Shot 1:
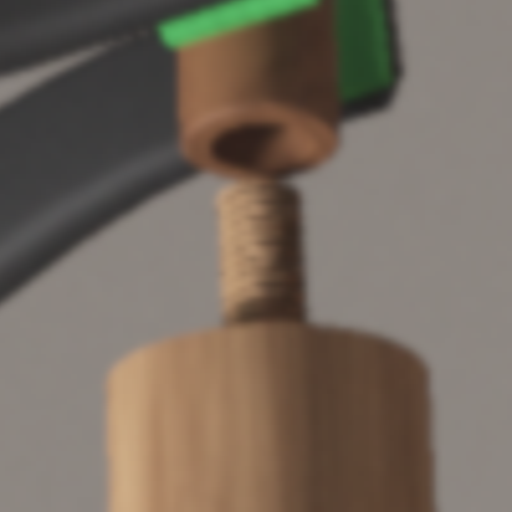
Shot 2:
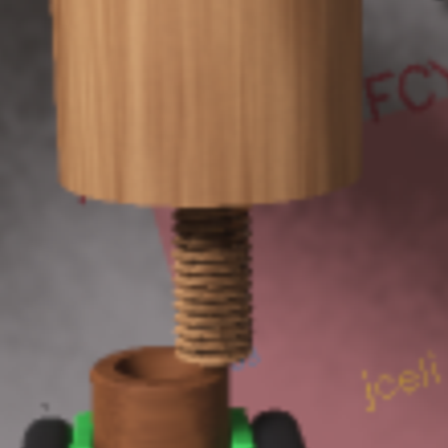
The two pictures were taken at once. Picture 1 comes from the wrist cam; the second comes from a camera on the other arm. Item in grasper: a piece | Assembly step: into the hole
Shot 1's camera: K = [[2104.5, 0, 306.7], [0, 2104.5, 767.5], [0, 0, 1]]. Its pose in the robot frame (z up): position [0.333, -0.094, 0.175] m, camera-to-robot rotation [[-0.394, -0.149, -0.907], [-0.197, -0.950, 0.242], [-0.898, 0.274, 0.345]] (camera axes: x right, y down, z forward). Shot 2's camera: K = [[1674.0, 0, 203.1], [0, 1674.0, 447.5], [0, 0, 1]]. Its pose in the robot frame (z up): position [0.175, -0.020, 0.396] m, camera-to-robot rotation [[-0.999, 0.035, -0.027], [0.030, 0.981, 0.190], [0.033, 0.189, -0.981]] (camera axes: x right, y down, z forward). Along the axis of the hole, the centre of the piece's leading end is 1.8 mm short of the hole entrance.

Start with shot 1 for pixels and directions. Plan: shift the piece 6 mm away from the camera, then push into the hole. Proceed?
No. That move goes the wrong way. Shift the piece 6 mm toward the camera. Then push it straight in.
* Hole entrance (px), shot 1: (261, 147)
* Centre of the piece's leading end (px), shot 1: (260, 197)
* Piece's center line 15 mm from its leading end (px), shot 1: (267, 353)
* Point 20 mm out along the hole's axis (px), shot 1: (270, 362)
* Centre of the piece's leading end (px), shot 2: (214, 354)
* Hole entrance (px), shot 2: (159, 365)
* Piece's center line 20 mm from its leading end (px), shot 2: (209, 153)
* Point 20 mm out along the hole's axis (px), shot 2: (152, 168)
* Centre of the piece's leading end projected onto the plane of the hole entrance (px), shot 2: (214, 371)
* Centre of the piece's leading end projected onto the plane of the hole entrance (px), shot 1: (259, 178)
